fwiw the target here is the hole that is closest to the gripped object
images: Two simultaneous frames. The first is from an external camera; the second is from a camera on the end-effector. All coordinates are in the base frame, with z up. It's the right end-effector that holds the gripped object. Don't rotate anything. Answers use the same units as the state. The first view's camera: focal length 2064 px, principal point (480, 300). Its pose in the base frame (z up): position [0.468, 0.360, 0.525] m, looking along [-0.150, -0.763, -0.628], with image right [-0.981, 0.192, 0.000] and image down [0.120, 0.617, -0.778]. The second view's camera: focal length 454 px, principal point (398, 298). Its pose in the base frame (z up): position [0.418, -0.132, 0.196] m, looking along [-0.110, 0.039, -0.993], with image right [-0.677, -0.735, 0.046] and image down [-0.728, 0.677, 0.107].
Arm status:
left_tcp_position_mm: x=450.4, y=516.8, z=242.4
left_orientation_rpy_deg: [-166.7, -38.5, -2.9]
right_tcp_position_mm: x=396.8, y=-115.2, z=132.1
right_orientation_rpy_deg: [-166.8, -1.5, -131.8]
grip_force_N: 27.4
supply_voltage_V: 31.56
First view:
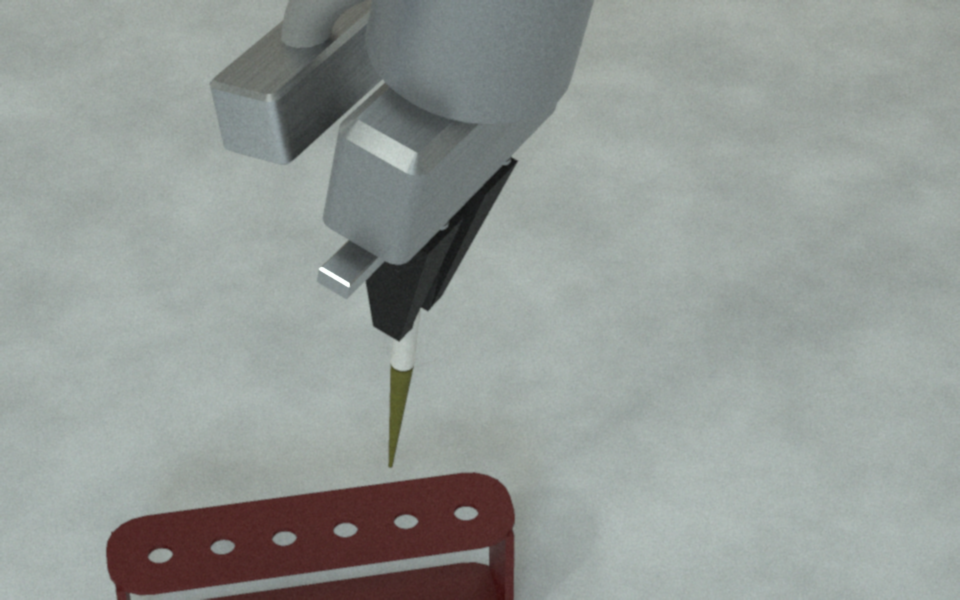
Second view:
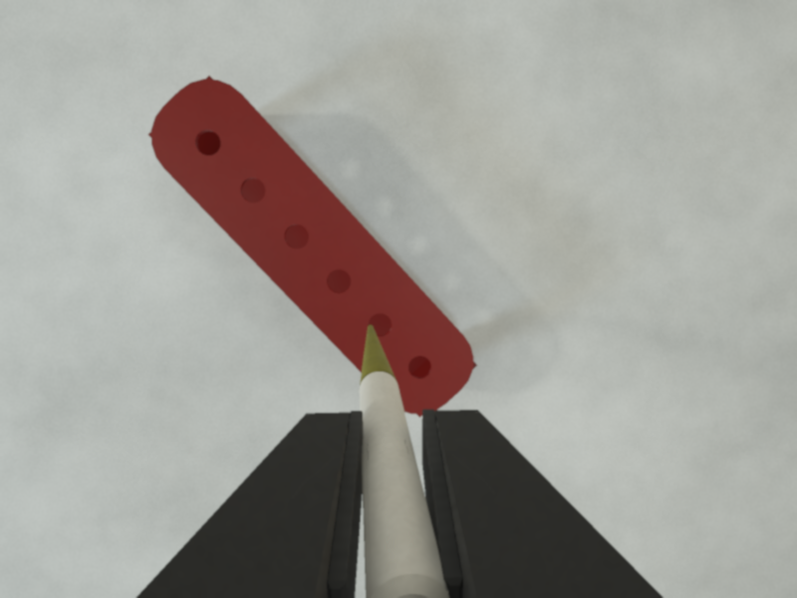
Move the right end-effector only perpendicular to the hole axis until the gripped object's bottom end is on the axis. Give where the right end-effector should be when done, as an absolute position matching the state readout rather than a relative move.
x=392.3, y=-115.0, z=132.1
